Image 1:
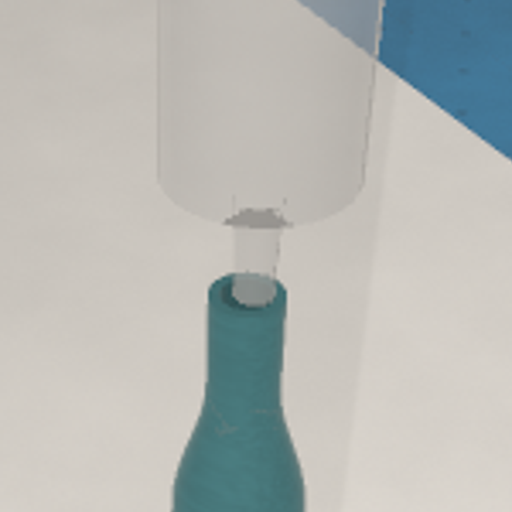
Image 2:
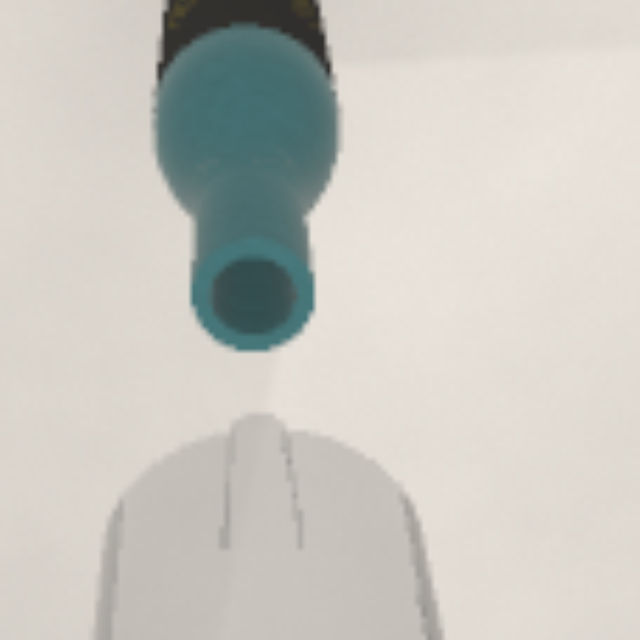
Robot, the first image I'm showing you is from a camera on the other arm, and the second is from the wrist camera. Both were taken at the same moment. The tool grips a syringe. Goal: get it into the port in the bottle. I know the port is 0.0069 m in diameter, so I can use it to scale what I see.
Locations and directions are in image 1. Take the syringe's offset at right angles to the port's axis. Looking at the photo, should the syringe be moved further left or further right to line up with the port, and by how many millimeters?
Further left, 0.8 mm
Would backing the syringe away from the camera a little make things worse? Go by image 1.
No
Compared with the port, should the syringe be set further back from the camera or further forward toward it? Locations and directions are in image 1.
Further back
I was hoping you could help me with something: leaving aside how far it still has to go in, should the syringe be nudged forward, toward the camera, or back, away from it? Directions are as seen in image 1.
back
